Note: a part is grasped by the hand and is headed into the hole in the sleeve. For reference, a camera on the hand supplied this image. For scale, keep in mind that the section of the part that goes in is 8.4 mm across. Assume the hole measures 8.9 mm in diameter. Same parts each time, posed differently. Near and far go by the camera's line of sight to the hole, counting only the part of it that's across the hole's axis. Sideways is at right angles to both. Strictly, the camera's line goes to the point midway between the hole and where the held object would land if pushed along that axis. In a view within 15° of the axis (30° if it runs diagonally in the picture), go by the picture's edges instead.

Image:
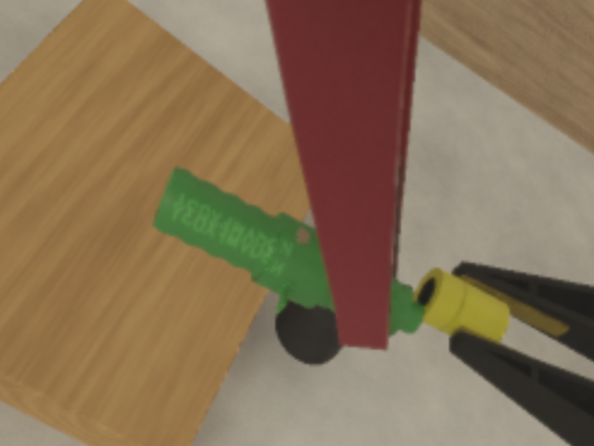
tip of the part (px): (415, 320)

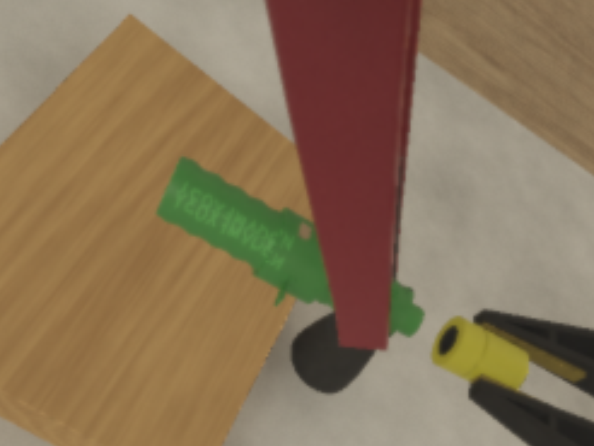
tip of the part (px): (415, 323)

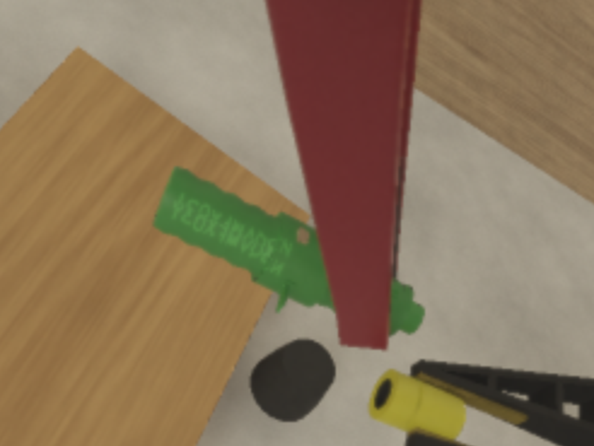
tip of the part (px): (415, 320)
